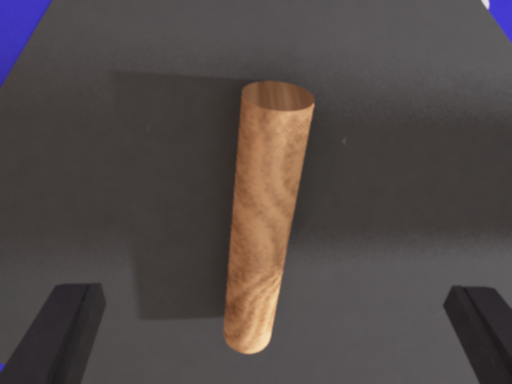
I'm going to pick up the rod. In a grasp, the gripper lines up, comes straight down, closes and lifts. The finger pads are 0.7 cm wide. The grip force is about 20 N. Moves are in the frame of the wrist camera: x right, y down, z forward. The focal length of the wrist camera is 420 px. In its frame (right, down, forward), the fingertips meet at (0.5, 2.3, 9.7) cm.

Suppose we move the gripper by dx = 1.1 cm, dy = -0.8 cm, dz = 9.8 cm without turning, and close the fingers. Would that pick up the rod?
Yes

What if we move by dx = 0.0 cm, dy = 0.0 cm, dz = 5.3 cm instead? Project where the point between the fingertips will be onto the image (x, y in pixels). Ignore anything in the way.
(270, 257)

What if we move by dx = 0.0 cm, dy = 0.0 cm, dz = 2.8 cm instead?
(273, 270)

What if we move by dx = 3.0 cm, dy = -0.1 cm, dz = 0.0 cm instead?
(409, 288)
